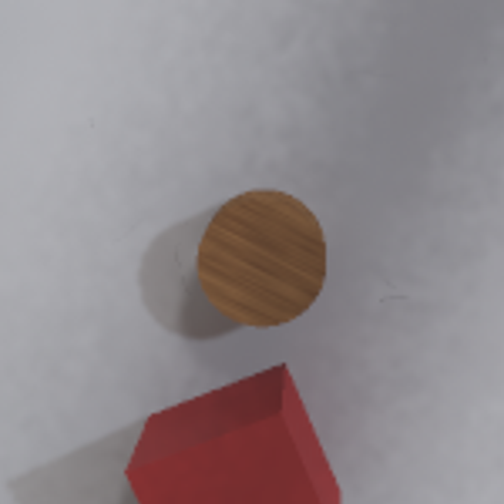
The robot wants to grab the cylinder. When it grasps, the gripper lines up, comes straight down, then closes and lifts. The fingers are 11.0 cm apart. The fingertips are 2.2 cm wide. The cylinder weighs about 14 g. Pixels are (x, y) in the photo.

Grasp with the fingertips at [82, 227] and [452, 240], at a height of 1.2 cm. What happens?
It's held firmly, and lifts cleanly.
